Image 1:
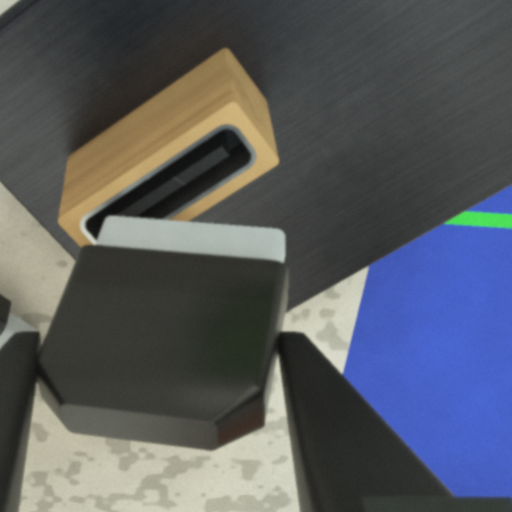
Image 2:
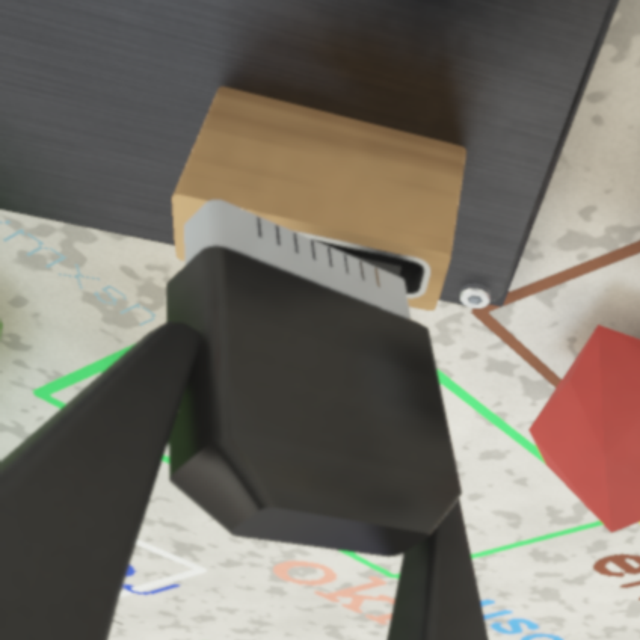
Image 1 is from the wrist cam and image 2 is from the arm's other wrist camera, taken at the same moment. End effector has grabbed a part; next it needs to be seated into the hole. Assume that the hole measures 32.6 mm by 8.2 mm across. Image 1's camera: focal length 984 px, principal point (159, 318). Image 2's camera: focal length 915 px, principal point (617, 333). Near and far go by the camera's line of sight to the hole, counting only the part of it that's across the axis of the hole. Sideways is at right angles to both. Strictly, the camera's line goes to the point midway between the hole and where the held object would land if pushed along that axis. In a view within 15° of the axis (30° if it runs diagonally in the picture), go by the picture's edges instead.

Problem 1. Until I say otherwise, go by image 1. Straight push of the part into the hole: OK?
No. Swing the part's tail end 12.9° right and 10.2° to the near side, pivoting on its leading end. Twist it 32.6° counterclockwise, as seen from its tail end. Shift the part 4.7 mm left and 5.7 mm to the near side. Then push it straight in.
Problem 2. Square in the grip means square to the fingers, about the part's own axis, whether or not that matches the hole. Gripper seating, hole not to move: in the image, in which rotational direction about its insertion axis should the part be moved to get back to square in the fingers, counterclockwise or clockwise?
Clockwise
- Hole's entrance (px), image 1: (166, 191)
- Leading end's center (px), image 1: (194, 237)
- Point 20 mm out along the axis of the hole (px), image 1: (166, 254)
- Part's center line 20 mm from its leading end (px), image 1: (170, 320)
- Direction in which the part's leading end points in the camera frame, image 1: [0.22, -0.72, 0.66]
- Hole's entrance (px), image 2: (313, 257)
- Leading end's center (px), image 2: (303, 256)
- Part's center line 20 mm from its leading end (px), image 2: (317, 376)
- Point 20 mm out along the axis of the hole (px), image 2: (283, 366)
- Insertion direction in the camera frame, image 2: [0.00, -0.79, 0.61]
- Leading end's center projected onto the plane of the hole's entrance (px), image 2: (312, 223)
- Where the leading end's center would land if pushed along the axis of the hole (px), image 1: (193, 218)
